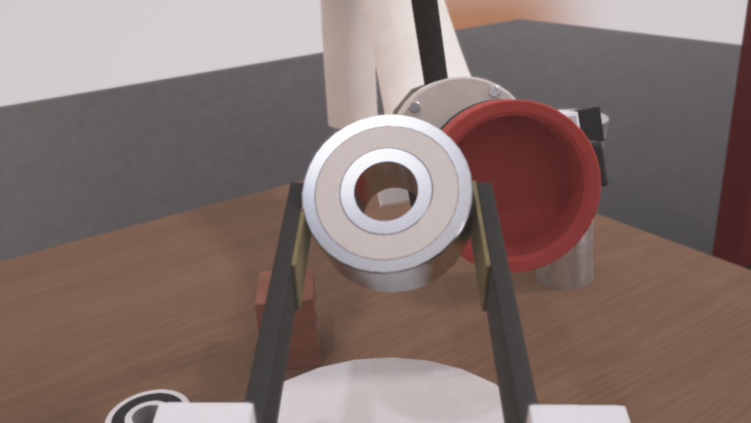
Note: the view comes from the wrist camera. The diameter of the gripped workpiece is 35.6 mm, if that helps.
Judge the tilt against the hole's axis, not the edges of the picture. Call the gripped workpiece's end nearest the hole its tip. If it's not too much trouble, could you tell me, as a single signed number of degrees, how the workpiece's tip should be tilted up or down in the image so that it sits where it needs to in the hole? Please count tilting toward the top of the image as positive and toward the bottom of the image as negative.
+29.9°

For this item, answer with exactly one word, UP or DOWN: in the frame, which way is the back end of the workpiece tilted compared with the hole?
UP

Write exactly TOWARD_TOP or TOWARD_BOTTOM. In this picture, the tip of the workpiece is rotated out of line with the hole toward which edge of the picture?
TOWARD_BOTTOM

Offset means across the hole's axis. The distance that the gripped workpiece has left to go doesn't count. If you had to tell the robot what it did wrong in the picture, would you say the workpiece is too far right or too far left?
I'd say it's too far left.

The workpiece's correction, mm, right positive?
30.1 mm

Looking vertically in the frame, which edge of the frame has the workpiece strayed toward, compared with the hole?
The bottom edge

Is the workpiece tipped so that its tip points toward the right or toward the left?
Its tip points toward the right.

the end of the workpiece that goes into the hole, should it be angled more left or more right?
left

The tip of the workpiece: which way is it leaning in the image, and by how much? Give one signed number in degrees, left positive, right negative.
-6.9°
